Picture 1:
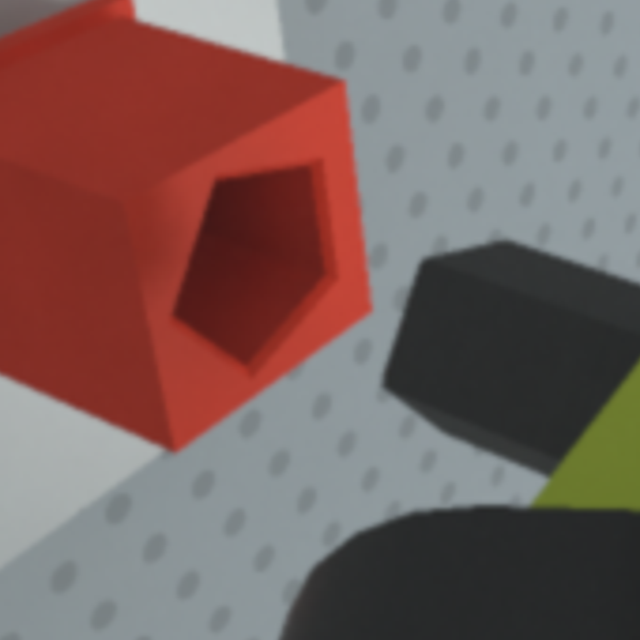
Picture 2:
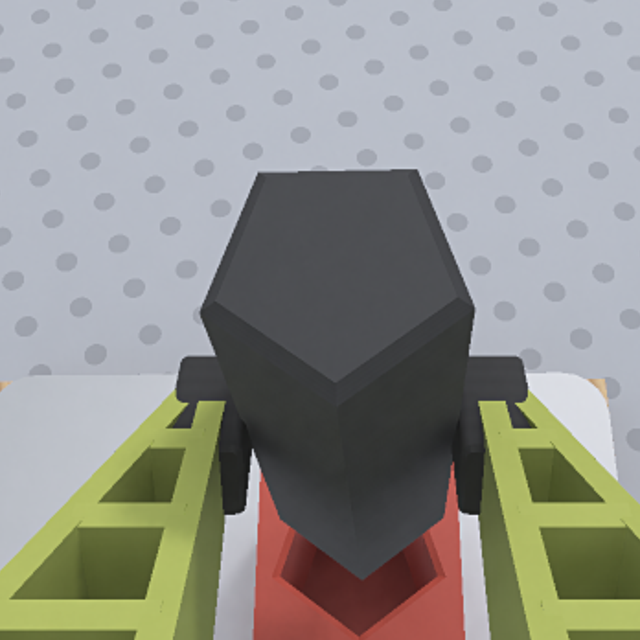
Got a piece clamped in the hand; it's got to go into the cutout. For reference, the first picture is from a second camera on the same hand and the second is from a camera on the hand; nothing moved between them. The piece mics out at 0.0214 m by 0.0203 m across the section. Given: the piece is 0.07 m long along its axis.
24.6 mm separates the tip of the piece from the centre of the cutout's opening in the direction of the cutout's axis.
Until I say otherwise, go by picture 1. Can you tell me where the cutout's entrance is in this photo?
(262, 263)
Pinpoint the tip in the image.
(447, 329)
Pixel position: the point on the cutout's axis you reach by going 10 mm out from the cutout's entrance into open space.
(332, 288)
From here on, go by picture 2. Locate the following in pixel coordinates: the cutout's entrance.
(358, 548)
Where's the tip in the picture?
(362, 494)
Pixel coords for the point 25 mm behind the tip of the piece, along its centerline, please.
(355, 437)
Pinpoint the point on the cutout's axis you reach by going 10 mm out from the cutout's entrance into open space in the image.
(358, 530)
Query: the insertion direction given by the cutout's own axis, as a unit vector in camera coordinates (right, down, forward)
[0.01, 0.52, 0.85]
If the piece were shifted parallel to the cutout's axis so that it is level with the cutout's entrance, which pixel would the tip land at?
(362, 542)
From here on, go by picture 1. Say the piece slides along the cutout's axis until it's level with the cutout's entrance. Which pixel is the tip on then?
(268, 264)
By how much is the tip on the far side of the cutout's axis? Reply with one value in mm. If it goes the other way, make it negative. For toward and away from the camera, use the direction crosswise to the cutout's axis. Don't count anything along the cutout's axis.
+1.1
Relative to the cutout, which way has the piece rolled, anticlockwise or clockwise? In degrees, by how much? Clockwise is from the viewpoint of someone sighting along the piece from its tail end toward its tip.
0°
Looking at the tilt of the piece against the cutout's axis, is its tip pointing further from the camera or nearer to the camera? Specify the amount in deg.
3° further
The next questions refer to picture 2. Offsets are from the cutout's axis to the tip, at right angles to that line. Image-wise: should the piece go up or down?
Down
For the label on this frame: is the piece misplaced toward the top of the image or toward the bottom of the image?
Top
